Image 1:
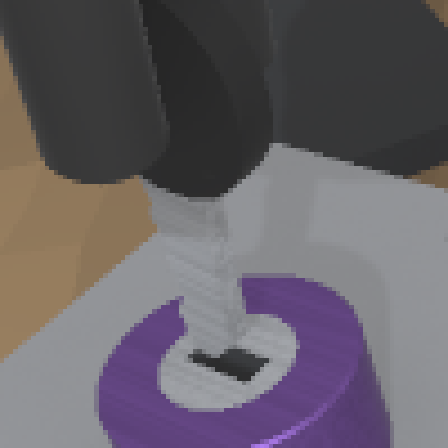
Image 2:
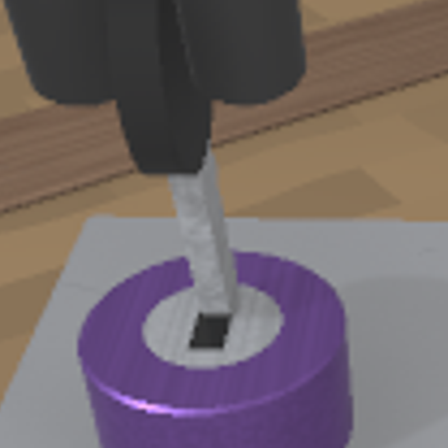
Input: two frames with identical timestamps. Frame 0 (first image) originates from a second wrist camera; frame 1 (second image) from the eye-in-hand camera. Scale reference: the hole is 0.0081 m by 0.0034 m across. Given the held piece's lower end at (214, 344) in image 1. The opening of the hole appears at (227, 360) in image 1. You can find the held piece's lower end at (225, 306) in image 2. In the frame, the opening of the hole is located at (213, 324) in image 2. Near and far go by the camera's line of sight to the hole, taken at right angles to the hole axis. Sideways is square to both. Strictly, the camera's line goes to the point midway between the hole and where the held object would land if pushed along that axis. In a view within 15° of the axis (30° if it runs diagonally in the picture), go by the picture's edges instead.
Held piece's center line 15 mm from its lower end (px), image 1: (187, 228)
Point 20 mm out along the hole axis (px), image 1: (157, 186)
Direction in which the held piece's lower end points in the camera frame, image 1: [0.00, 0.63, 0.77]
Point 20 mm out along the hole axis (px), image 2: (184, 141)
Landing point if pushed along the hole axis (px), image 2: (225, 309)
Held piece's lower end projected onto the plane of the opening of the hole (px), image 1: (215, 347)
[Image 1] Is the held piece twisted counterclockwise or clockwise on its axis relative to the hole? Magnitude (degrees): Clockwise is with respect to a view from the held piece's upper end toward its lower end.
2 degrees counterclockwise
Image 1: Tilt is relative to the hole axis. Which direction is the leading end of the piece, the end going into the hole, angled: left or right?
left
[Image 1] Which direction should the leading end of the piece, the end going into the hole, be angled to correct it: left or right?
right
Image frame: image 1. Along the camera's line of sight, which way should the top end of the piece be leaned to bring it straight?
Away from the camera
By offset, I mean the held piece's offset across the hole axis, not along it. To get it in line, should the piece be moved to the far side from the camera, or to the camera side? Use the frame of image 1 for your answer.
To the camera side, 2.4 mm.
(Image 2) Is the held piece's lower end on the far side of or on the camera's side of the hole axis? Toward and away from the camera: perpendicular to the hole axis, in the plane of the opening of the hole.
Far side
